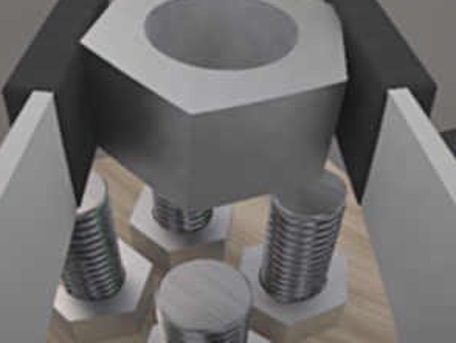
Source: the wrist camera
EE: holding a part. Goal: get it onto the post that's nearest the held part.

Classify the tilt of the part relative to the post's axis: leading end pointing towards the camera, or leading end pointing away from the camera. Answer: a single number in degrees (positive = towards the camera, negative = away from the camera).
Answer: -2
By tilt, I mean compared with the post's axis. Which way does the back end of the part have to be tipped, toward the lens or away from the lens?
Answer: Away from the lens
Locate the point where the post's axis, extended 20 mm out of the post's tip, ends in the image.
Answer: (203, 249)
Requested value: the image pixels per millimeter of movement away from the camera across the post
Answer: 3.2
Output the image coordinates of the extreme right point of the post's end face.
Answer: (250, 292)
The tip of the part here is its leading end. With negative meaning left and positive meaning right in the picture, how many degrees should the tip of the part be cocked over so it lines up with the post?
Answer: 3°
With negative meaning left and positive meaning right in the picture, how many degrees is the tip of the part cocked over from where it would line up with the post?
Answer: -3°
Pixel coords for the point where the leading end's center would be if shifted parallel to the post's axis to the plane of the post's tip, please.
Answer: (212, 284)
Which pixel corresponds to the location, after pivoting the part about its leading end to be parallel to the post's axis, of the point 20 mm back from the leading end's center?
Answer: (215, 26)
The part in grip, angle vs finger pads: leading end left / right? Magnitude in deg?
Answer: Left, 3 degrees
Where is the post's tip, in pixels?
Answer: (204, 293)
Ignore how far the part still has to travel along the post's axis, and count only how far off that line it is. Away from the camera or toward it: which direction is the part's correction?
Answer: Toward the camera.
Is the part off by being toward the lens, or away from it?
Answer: Away from the lens, 2.8 mm.
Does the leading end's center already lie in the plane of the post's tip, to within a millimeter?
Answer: No
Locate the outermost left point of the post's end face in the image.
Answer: (158, 291)
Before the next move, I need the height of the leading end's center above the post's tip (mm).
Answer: 55.5 mm
